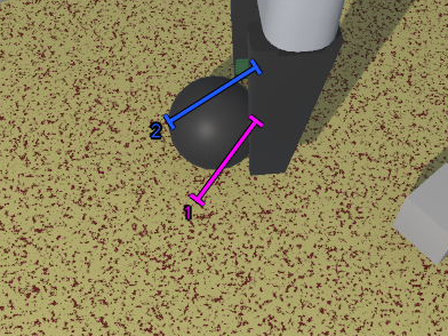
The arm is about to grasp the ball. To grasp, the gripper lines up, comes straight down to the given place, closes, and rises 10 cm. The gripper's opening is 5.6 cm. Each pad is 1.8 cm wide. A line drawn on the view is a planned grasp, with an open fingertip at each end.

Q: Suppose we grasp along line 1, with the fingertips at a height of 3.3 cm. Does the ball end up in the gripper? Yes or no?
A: No
